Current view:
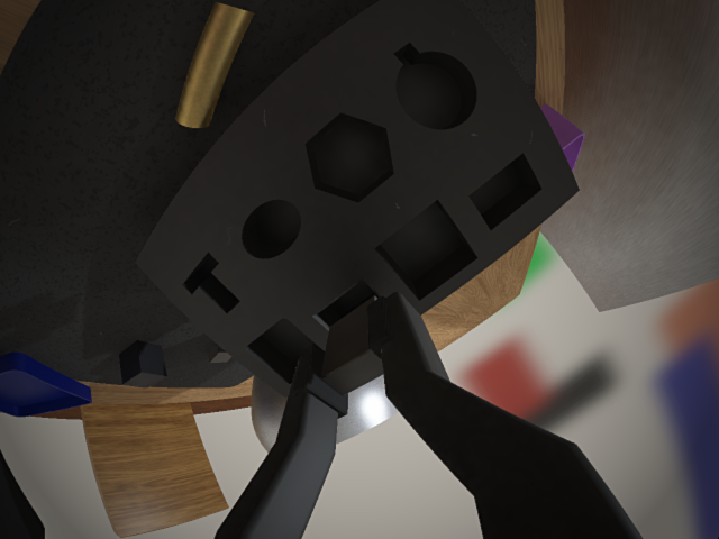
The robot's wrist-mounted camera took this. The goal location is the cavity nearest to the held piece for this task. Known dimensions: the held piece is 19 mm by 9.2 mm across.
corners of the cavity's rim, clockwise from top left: (315, 316), (363, 281), (385, 305), (338, 337)
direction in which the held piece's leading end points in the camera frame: [0.03, -0.40, 0.92]
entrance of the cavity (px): (350, 310)
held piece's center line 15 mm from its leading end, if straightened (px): (360, 350)
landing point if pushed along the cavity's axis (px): (360, 307)
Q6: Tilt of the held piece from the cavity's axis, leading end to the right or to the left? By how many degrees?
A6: 1° right
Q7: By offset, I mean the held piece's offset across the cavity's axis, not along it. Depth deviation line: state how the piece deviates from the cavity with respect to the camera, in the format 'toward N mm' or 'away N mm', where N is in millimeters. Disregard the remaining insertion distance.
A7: toward 1.7 mm
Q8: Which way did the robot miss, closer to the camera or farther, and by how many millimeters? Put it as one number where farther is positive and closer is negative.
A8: -1.7 mm
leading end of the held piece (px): (360, 320)
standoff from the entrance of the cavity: 7.9 mm
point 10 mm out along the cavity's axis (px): (349, 327)
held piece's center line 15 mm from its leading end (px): (359, 350)
